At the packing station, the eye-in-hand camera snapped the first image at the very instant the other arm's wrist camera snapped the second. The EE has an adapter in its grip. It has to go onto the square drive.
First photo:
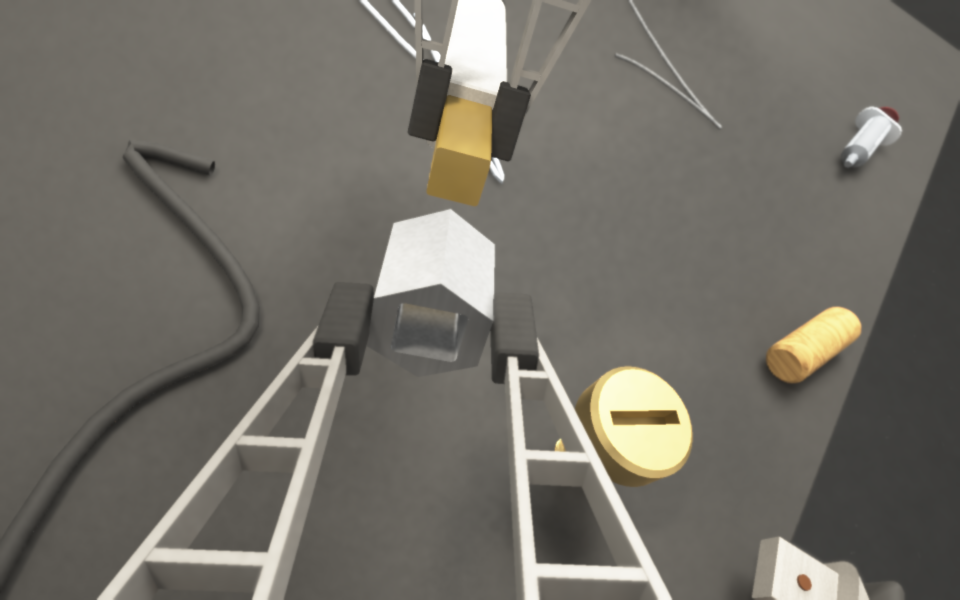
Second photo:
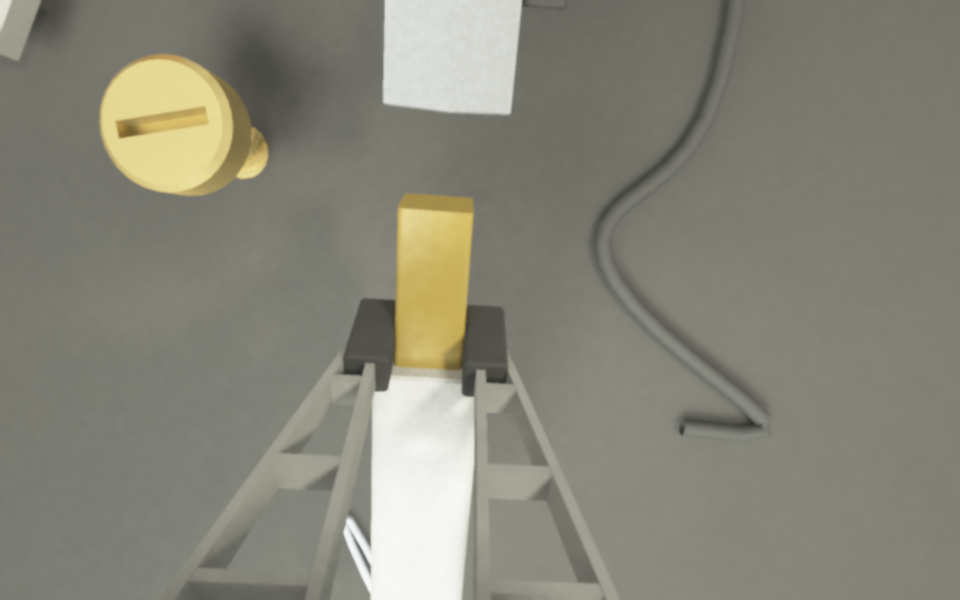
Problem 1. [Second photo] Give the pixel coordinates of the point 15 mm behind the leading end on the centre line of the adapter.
[452, 17]

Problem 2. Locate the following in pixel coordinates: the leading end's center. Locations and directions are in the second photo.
[447, 107]

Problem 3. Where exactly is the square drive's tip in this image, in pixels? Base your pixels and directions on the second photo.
[437, 202]

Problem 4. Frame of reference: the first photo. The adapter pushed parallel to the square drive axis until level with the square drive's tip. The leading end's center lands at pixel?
[444, 218]

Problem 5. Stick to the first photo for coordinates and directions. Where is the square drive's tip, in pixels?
[457, 178]

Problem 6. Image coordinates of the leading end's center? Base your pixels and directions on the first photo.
[439, 256]

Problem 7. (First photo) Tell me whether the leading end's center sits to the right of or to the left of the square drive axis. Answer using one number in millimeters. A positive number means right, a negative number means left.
-2.0

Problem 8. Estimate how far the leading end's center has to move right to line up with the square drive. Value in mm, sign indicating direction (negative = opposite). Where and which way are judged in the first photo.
2.0

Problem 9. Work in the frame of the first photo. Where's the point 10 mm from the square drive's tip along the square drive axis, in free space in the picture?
[455, 201]

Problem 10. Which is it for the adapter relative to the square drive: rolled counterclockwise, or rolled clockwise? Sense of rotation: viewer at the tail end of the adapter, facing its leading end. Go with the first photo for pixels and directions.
Counterclockwise

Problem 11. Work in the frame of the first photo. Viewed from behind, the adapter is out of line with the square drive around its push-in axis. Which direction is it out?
Counterclockwise

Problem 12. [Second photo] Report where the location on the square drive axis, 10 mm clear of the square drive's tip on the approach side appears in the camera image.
[440, 144]

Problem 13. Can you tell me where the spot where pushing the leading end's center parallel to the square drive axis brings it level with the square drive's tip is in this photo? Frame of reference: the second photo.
[442, 190]

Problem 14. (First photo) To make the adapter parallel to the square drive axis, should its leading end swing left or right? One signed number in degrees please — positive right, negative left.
0

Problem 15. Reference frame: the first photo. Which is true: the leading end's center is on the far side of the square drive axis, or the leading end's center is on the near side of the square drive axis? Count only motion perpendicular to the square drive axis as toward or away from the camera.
Far side

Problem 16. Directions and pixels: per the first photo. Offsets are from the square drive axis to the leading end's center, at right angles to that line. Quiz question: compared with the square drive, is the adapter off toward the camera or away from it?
Away from it

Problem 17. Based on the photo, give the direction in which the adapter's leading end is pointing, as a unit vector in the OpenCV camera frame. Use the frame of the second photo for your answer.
[-0.08, 0.92, 0.38]

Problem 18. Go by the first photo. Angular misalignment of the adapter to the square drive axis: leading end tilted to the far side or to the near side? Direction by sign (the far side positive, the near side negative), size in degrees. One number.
1

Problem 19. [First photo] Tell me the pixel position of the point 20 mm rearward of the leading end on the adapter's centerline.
[430, 316]
